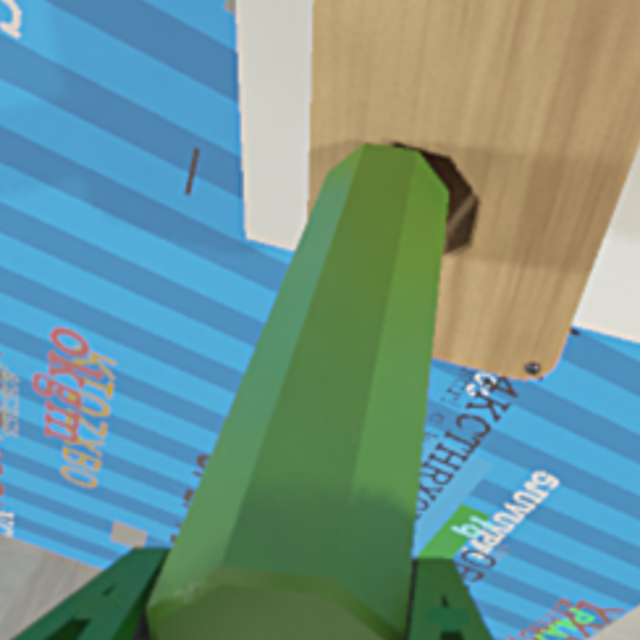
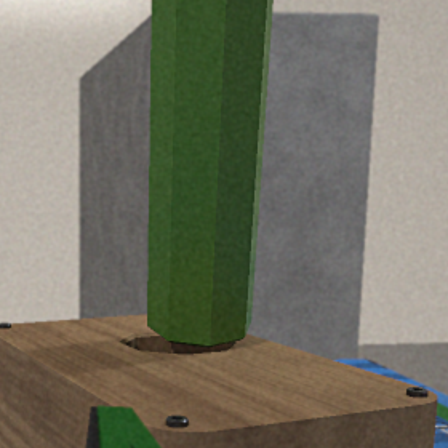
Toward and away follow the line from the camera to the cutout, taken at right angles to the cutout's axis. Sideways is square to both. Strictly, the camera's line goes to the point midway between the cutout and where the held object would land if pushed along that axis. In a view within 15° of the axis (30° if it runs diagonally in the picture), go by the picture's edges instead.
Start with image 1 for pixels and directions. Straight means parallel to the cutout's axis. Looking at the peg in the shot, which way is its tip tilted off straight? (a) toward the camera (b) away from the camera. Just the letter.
b
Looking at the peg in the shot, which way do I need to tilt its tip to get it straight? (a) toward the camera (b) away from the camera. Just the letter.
a
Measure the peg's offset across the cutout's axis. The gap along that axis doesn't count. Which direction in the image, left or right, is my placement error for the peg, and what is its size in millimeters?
Left, 5.5 mm
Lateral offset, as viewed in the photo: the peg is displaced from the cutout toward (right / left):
Left
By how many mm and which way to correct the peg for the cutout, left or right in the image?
5.5 mm right
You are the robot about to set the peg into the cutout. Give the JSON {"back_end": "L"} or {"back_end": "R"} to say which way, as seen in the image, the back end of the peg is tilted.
{"back_end": "R"}
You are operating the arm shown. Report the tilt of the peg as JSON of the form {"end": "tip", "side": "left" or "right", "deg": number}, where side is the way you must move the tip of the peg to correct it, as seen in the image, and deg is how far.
{"end": "tip", "side": "right", "deg": 4}
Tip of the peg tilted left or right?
Left
